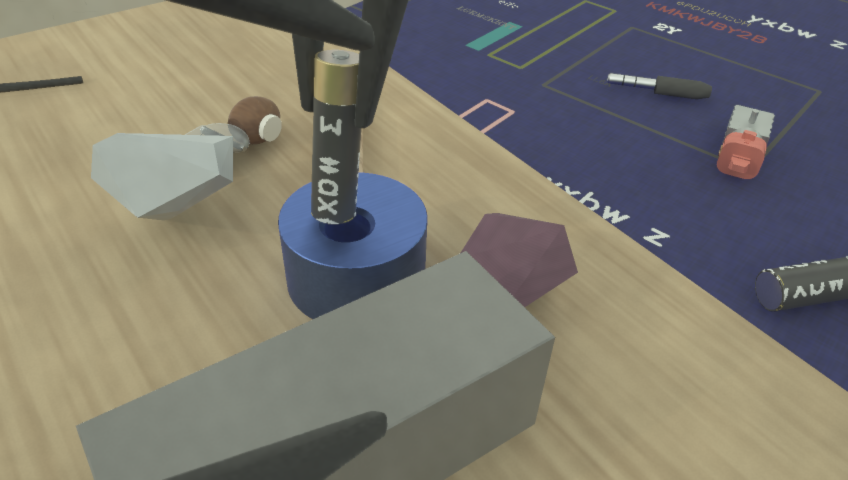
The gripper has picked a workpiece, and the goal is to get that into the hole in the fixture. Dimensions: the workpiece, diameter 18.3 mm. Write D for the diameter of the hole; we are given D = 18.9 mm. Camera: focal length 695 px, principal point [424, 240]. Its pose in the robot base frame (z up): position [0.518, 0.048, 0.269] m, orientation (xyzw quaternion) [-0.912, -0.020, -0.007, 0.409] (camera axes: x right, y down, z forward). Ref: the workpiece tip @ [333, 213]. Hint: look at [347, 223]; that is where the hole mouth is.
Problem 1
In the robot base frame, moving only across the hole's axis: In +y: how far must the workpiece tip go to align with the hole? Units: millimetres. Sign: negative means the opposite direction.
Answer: -2.6

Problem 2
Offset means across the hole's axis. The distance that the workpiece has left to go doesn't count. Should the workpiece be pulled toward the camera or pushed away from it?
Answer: pulled

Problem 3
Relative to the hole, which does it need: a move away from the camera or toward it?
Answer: toward

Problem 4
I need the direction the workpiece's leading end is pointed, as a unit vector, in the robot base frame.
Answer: [-0.08, -0.17, -0.98]

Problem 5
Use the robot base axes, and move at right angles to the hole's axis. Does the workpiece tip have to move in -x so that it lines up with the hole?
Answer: No

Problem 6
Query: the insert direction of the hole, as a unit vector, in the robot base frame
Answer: [0.00, 0.00, -1.00]

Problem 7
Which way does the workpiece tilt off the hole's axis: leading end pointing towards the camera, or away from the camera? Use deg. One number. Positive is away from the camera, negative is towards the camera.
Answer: -9

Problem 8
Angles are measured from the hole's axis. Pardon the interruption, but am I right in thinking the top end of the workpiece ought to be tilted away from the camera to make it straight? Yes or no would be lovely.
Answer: No

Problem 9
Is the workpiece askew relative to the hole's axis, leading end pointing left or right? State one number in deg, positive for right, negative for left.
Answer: -6

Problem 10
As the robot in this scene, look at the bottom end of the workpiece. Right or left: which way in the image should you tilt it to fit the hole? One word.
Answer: right
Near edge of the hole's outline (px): [348, 239]
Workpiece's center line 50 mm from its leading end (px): [338, 96]
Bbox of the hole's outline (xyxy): [324, 209, 370, 239]
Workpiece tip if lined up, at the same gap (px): [346, 217]
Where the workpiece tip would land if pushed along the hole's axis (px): [333, 219]
